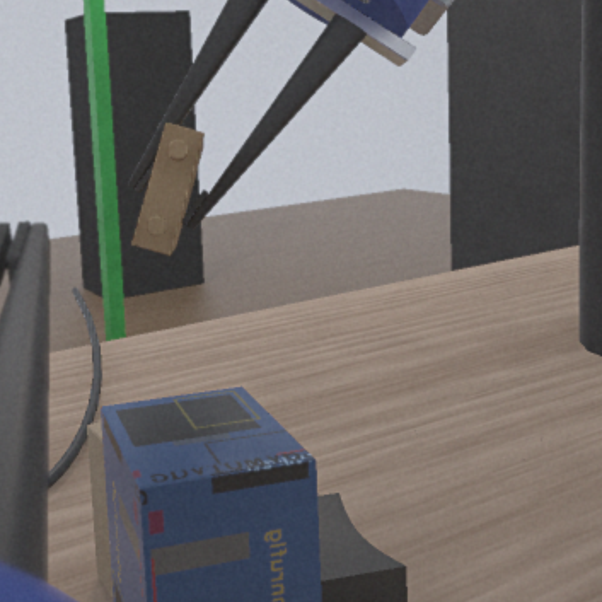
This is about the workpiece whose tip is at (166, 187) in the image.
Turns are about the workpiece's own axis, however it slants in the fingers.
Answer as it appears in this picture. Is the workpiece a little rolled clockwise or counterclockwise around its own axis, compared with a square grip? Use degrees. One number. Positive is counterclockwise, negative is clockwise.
+19
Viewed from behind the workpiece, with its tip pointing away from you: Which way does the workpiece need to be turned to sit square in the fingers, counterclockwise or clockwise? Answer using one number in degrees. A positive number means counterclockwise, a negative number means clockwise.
+19
